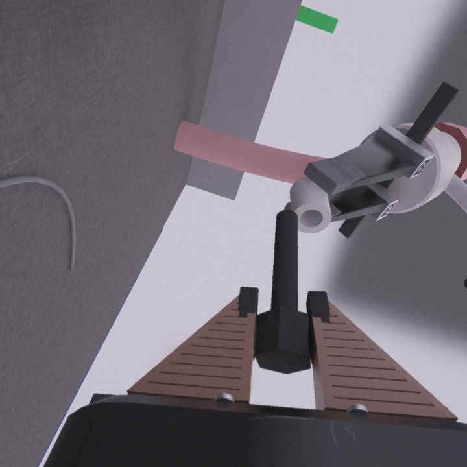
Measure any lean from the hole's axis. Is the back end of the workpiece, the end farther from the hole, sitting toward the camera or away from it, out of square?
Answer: Away from it
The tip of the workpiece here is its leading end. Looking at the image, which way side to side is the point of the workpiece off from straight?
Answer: Right
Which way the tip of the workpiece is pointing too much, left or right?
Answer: It points too much to the right.
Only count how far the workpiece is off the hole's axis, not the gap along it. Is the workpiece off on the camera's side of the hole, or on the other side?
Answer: the camera's side
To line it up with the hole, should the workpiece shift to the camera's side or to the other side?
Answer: the other side
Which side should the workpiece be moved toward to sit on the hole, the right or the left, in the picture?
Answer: right
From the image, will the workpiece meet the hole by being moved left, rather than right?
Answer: No
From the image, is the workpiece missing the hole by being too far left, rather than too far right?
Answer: Yes
